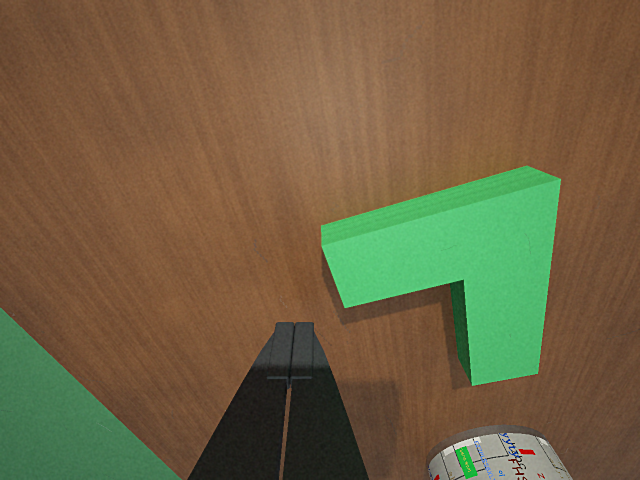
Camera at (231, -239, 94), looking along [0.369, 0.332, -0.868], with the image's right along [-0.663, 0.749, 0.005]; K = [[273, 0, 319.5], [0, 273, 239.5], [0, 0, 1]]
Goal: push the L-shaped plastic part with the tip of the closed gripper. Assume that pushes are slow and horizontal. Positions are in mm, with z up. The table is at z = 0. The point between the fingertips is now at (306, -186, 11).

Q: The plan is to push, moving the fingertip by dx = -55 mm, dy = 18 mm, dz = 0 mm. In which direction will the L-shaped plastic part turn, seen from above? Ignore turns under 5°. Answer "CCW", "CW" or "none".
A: CW

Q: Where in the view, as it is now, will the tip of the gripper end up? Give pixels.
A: (423, 272)

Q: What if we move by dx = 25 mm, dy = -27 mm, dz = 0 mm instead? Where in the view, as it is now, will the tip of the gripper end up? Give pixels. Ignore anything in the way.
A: (210, 329)

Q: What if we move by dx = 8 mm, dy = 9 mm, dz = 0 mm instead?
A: (299, 345)

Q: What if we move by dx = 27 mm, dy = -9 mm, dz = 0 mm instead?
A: (243, 349)

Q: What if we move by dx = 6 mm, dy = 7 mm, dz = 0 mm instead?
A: (297, 341)

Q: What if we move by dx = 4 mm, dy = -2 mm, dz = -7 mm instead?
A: (286, 317)
